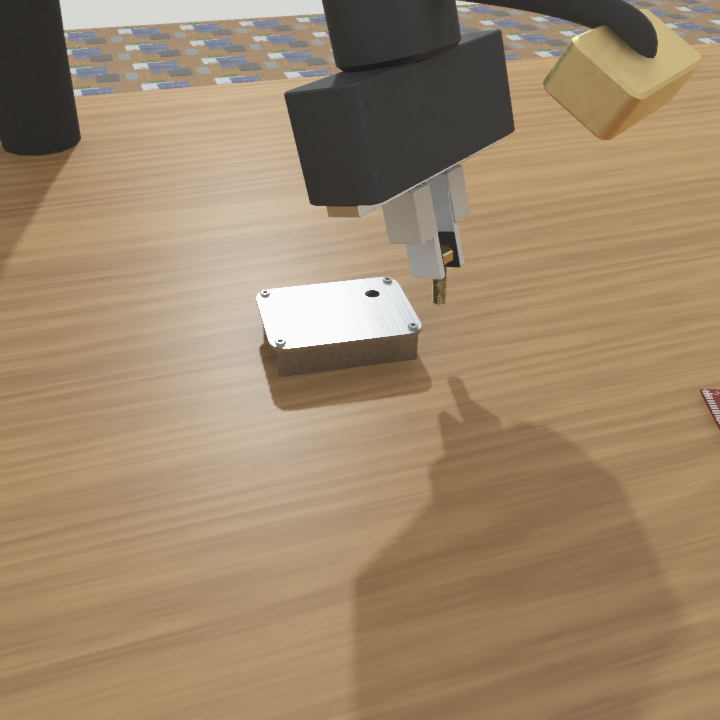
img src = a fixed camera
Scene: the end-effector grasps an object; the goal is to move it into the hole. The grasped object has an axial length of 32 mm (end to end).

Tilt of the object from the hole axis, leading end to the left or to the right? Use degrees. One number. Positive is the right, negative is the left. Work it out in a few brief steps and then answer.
Leading end at [439, 301]
10 mm back along its center line: [439, 285]
If it were straight, that would be at [440, 285]
The difference has a component of 1.2 px to the left
At about 1.89 px/mm, that's 1.2 / 1.89 = 0.6 mm
Its back end leans asin(0.6 / 10) = 3° that way, so its leading end points to the right
So: 3

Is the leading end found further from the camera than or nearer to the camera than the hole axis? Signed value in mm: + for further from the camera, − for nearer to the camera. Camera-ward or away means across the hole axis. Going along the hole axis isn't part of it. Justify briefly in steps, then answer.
Leading end at [439, 301], hole at [372, 293]
Gap along the axis ≈ 6.9 mm
Pushed straight in, it lands at [438, 312]
Its miss has a component of 15.8 px nearer to the camera
Scale that way ≈ 0.93 px/mm
Offset = 15.8 / 0.93 = 17.0 mm
So: -17.0

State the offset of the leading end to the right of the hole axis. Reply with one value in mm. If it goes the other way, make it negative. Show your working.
Leading end at [439, 301], hole at [372, 293]
Gap along the axis ≈ 6.9 mm
Pushed straight in, it lands at [438, 312]
Its miss has a component of 66.7 px to the right
Scale that way ≈ 1.82 px/mm
Offset = 66.7 / 1.82 = 36.6 mm
So: 36.6
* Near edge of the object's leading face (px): [439, 305]
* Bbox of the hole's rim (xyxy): [364, 290, 379, 297]
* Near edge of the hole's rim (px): [371, 297]
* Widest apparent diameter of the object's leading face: 14 px
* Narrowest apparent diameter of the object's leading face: 7 px
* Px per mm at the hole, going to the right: 1.8
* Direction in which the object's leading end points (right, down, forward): [0.05, 0.81, 0.58]
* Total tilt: 4°
